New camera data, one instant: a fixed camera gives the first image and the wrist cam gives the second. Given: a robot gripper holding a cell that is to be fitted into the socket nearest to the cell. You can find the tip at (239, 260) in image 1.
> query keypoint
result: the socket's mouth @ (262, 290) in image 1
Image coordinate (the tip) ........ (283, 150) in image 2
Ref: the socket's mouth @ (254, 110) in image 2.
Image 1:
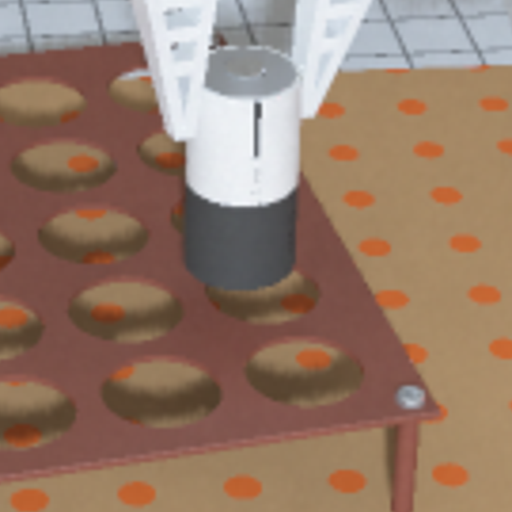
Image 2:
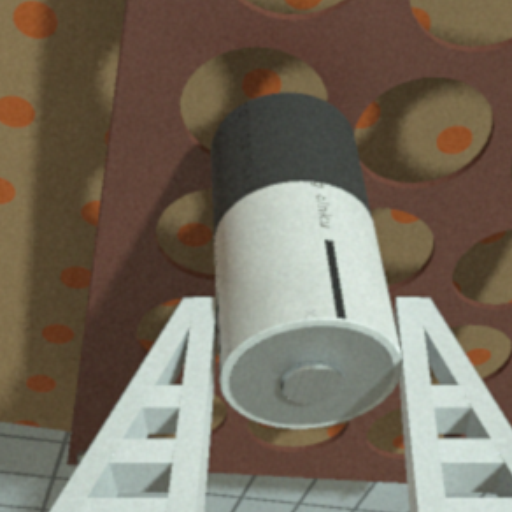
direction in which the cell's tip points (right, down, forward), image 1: [-0.04, 0.90, 0.42]
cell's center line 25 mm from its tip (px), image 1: (242, 167)
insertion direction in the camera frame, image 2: [-0.08, -0.72, 0.69]

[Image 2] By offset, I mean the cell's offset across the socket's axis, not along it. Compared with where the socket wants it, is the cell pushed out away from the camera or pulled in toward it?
Pushed out

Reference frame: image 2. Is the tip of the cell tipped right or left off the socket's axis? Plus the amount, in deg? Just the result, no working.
1° left

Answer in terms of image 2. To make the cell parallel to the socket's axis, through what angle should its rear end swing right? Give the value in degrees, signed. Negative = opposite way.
-1
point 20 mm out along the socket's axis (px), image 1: (266, 216)
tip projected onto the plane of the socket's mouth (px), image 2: (280, 124)
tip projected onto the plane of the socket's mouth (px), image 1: (238, 288)
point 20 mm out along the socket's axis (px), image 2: (260, 184)
